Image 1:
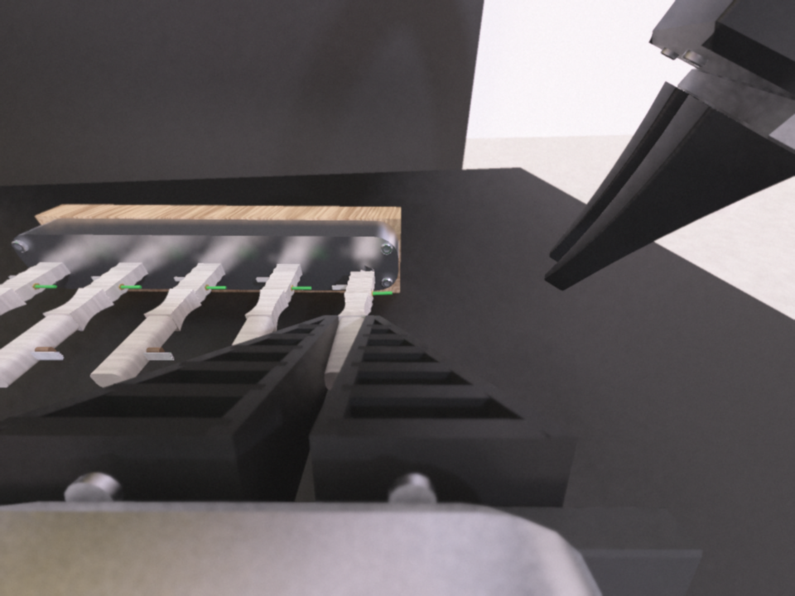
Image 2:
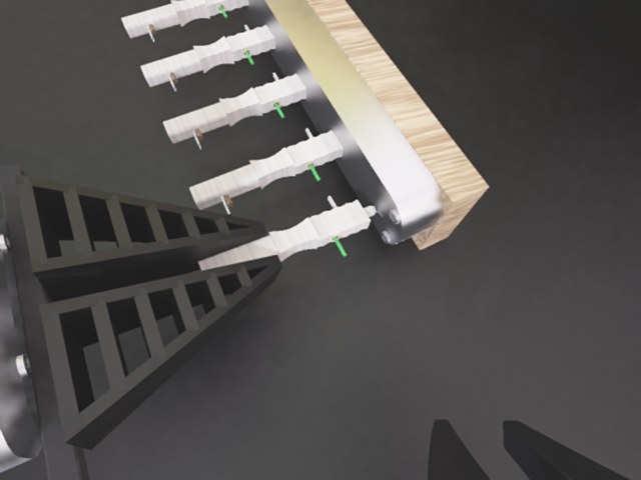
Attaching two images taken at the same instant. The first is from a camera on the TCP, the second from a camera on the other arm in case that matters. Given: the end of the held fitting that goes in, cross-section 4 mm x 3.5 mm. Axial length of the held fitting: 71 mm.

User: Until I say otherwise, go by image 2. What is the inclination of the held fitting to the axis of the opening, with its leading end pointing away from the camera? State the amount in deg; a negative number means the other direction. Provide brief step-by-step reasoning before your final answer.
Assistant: If it were straight, the held fitting would be seen about 70° from end-on
It's seen about 63° from end-on
Its rear end leans 70 - 63 = 7° toward the camera, so its leading end points away from the camera
=> 7
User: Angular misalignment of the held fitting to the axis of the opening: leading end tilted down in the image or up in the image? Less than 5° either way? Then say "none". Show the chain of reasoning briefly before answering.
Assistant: Leading end at [374, 209]
50 mm back along its center line: [259, 253]
If it were straight, that would be at [260, 259]
The difference has a component of 5.5 px up in the image
At about 2.66 px/mm, that's 5.5 / 2.66 = 2.1 mm
Its rear end leans asin(2.1 / 50) = 2° that way, so its leading end points down in the image
=> none
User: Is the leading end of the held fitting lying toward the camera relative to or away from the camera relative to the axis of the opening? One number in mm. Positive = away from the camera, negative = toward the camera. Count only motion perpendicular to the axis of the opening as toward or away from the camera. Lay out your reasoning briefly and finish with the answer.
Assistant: Image 2: leading end at [374, 209], opening at [378, 211]
Image 1: leading end at [364, 272], opening at [367, 269]
Let g be the gap along the axis, d the offset away from image 2's camera, and s the offset downward in image 2
s ≈ -1.3 mm
In image 2 it looks 1.3 mm out along the axis: 0.94 g + 0.35 d = 1.3
In image 1 it looks 1.4 mm out along the axis: 0.54 g + 0.83 d + 0.17 s = 1.4
Solving: g = 0.9 mm, d = 1.4 mm
=> 1.4
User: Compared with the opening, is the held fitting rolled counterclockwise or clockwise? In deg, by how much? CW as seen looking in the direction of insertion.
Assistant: Hard to tell from this view: probably between 16° clockwise and 17° counterclockwise. A closer look or another angle would help.
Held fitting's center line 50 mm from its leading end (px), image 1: [350, 335]
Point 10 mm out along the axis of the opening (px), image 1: [366, 281]
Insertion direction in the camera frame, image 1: [0.00, -0.61, 0.79]
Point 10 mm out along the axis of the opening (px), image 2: [357, 220]
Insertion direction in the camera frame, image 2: [0.90, -0.40, 0.18]
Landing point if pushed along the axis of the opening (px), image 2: [376, 208]
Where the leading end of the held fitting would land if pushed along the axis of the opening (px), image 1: [364, 271]
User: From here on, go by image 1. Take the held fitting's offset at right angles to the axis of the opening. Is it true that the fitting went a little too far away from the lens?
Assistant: Yes
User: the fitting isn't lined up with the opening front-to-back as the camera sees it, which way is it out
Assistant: back, away from the camera
